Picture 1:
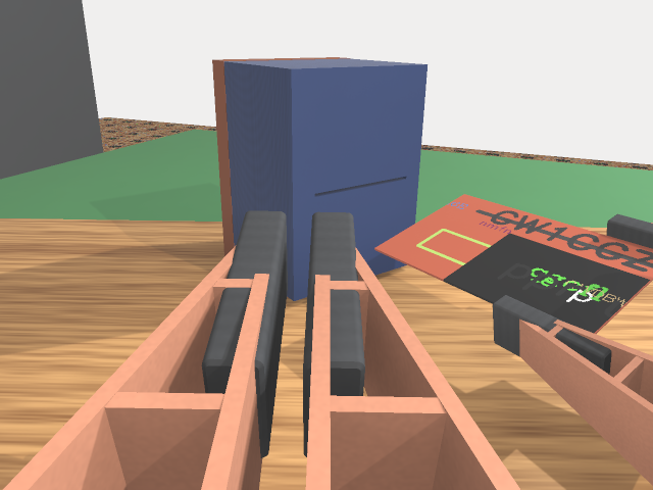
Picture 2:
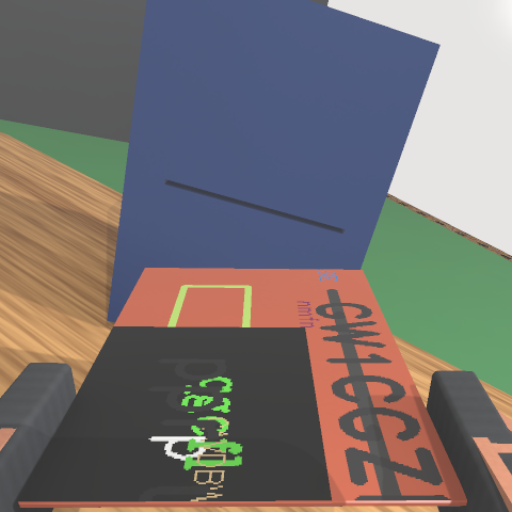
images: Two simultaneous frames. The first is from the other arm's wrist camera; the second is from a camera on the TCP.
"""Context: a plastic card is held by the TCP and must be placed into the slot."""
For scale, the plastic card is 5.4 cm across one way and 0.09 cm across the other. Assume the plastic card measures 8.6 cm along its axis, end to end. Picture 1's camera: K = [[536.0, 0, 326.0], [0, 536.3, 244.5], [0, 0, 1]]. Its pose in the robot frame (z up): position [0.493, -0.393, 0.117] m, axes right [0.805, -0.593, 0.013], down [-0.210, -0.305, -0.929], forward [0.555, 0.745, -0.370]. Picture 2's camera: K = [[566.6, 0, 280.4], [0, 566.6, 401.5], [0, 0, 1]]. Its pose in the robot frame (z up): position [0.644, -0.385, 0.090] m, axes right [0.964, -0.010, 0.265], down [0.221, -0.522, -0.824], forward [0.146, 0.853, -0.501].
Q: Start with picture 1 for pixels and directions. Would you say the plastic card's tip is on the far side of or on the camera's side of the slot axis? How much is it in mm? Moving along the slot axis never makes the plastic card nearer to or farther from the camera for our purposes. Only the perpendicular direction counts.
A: Far side, 5 mm
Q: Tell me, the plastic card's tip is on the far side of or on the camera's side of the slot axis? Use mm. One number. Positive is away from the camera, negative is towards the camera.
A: 5
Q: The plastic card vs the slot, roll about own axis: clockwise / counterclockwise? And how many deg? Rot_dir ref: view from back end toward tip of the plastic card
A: Counterclockwise, 14°
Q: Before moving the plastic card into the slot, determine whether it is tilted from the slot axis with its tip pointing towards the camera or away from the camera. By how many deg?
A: Towards, 1°
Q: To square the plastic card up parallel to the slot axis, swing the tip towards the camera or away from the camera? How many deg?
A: Away, 1°
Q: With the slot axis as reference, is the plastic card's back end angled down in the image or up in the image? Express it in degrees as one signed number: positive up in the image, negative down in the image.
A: 0
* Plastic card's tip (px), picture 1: (421, 220)
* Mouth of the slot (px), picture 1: (363, 186)
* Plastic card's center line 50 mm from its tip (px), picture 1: (527, 258)
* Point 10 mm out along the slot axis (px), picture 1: (377, 191)
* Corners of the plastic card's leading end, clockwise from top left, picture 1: (376, 246), (461, 195), (462, 197), (377, 248)
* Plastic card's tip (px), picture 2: (254, 270)
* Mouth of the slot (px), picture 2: (256, 207)
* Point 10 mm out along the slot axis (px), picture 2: (255, 215)
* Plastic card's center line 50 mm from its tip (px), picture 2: (251, 364)
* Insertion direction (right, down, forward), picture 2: [-0.01, -0.52, 0.85]
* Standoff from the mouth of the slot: 35 mm
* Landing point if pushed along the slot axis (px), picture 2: (258, 232)
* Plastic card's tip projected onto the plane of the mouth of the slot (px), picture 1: (366, 199)
